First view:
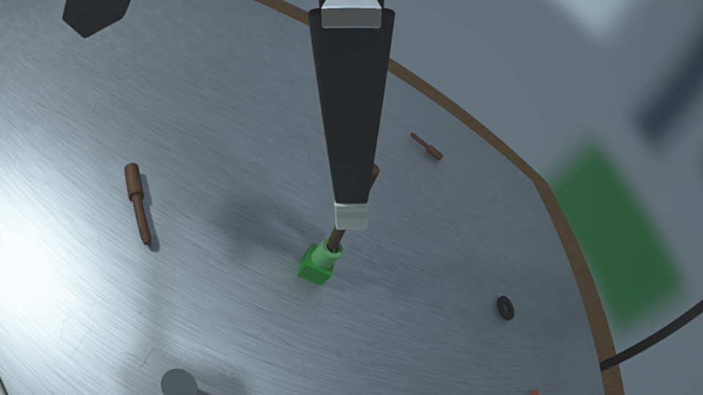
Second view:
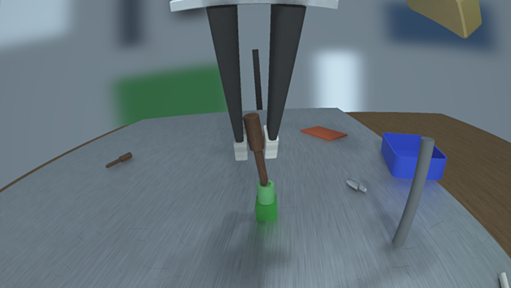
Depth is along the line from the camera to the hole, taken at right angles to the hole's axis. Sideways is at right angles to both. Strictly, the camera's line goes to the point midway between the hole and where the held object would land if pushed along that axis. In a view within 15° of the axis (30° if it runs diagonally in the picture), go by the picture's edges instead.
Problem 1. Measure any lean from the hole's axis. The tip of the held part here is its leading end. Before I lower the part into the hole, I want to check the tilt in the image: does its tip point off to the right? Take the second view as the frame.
Yes
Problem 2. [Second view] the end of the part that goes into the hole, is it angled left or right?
right
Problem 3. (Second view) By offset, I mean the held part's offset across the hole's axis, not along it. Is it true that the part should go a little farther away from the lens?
Yes
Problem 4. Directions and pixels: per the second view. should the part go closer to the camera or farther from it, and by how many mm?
farther from the camera, 1.2 mm
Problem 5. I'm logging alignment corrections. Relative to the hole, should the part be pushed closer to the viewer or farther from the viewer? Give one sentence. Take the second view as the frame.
It should be pushed farther from the viewer.
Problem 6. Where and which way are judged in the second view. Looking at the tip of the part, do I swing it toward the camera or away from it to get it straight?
Toward
